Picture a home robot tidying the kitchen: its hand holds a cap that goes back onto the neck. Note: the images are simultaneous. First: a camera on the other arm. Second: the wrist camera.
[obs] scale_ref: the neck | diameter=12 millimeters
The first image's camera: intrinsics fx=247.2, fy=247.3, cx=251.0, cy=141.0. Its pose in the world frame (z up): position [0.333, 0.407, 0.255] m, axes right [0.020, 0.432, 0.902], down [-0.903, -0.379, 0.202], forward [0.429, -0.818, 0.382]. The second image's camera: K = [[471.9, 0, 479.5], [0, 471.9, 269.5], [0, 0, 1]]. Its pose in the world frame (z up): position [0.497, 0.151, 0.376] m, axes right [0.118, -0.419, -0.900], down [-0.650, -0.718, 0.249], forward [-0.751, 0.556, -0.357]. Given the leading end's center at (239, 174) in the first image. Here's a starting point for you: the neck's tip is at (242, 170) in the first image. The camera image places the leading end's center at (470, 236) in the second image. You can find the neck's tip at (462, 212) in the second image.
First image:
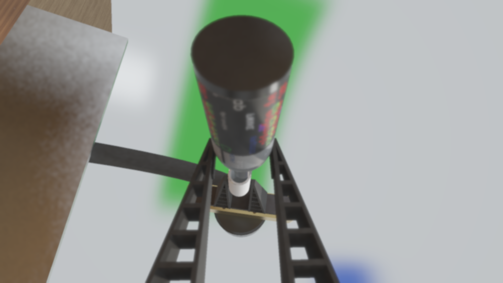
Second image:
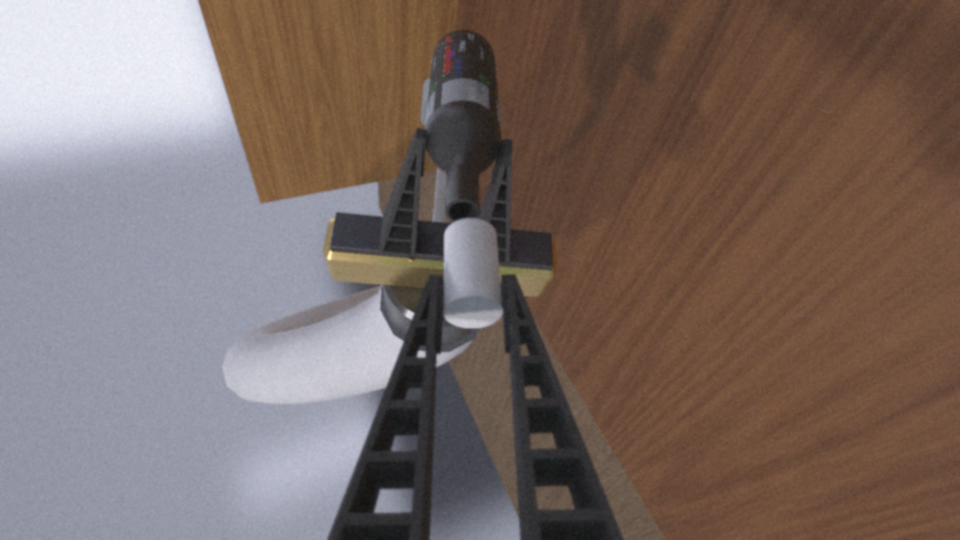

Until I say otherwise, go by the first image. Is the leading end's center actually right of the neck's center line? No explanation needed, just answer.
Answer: No
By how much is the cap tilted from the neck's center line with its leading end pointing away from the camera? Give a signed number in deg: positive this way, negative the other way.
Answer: 1
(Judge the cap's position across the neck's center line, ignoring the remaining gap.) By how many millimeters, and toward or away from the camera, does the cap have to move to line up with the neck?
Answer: 1 mm toward the camera.
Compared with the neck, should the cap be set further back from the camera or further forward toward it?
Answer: Further forward
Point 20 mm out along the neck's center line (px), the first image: (242, 179)
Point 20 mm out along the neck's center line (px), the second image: (462, 256)
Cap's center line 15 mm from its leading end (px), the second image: (471, 272)
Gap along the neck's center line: 12 mm
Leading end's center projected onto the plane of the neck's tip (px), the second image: (470, 210)
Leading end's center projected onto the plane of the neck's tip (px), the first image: (239, 168)
